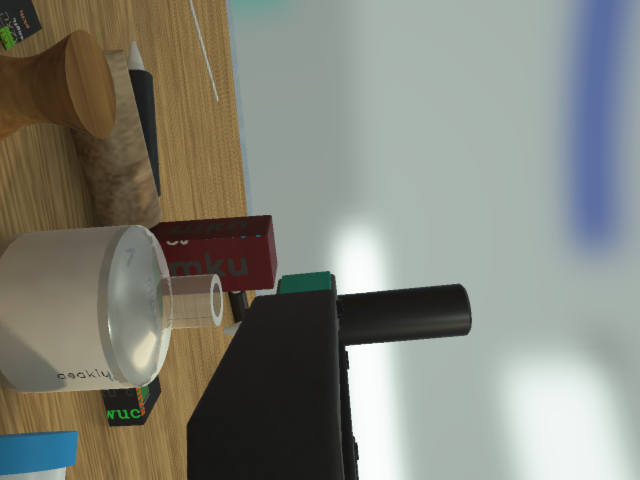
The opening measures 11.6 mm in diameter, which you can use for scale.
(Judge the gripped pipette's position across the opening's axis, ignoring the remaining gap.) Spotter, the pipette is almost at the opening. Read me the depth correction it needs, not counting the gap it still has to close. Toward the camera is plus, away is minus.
+3 mm
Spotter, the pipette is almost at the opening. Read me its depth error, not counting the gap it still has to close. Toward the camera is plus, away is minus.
-3 mm
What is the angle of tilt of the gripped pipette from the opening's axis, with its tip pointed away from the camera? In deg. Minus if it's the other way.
1
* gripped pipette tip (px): x=224, y=330
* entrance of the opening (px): x=217, y=299
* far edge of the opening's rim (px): x=220, y=300
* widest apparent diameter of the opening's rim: 34 px
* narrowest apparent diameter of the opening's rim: 8 px
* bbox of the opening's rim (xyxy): [212, 282, 220, 317]
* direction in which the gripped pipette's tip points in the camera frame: [-0.99, 0.10, 0.06]
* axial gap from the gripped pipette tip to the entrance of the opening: 1 mm
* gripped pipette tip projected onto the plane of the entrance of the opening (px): x=219, y=331
